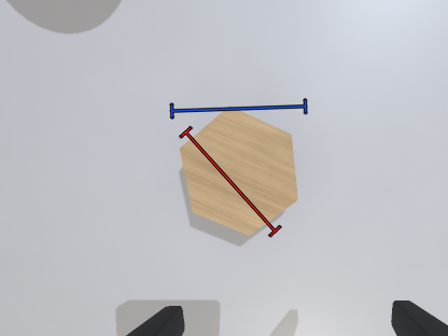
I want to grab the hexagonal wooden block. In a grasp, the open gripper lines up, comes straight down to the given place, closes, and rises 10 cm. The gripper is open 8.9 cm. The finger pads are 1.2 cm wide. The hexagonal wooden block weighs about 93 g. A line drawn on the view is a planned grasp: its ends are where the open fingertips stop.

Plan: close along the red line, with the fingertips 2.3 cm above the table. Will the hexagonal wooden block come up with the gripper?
Yes.
